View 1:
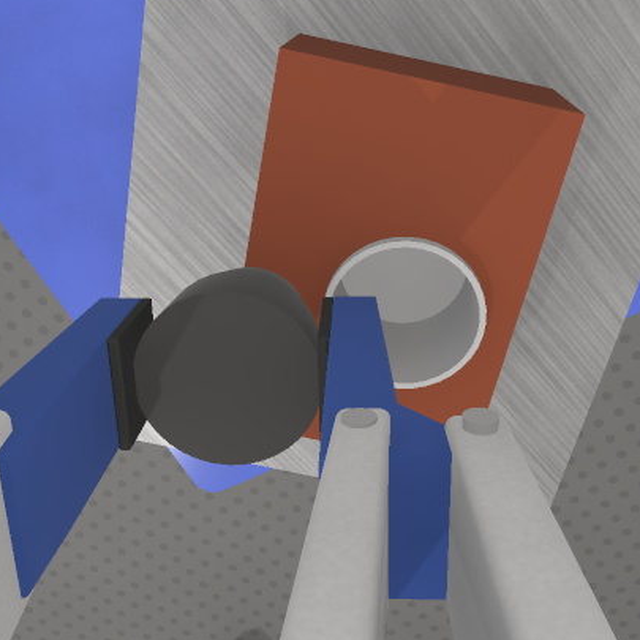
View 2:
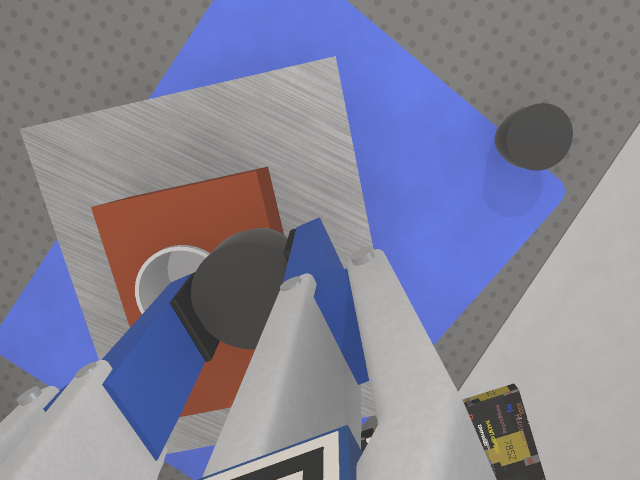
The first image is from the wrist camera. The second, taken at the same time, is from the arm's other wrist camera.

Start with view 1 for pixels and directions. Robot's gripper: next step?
Swing the held bung's tail end 6° farther from the camera, pivoting on its leading end. Shift the held bung 33 mm right and 6 mm closer to the camera. Then slide it straight in.
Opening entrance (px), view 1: [403, 318]
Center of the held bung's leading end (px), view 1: [251, 320]
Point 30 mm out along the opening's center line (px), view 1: [405, 386]
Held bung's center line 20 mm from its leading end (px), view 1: [237, 355]
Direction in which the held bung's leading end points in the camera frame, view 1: [0.02, -0.31, 0.95]
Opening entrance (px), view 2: [183, 294]
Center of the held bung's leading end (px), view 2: [263, 260]
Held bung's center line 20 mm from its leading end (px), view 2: [255, 281]
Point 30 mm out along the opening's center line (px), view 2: [154, 324]
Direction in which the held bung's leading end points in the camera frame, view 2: [0.02, -0.31, 0.95]
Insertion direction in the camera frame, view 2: [0.01, -0.22, 0.98]
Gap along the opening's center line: 3 mm
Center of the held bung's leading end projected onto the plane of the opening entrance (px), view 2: [264, 258]
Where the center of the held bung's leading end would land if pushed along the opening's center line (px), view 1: [253, 314]

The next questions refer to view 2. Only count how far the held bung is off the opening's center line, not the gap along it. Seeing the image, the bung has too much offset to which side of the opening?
The right

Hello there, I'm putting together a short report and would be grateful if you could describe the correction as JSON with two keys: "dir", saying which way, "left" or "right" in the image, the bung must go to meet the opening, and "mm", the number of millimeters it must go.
{"dir": "left", "mm": 31}
